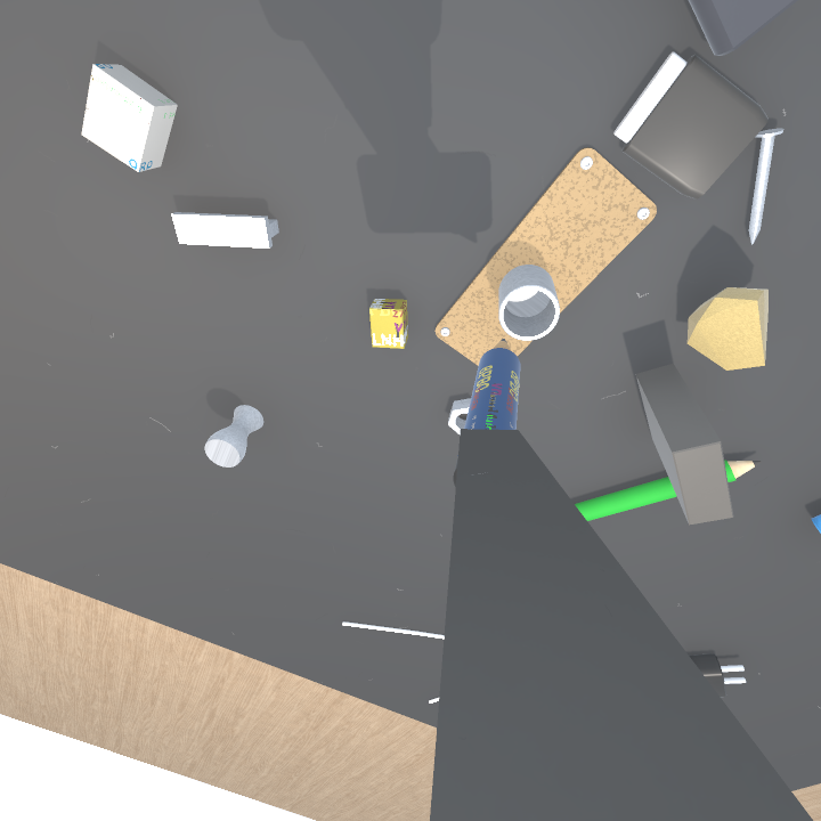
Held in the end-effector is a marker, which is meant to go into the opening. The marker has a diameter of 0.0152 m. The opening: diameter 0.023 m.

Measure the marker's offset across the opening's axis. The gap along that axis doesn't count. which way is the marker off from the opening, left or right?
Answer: left
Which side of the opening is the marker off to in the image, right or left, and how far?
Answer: Left, 11.5 mm
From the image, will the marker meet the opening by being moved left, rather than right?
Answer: No
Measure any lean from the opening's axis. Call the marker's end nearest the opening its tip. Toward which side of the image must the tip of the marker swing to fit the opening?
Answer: Left
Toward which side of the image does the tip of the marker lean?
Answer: Right
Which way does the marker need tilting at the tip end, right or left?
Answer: Left
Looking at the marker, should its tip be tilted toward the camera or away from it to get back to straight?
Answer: toward
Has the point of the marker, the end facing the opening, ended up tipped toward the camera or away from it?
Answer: Away from it
